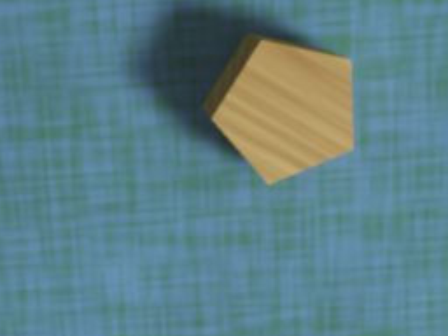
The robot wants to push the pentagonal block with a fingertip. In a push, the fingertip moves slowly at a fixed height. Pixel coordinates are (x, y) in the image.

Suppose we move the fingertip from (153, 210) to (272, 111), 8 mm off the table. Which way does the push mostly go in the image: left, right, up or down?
right

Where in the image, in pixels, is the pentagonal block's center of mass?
(281, 105)

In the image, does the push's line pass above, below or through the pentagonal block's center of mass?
Through it

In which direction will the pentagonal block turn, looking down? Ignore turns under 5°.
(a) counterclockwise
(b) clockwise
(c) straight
c
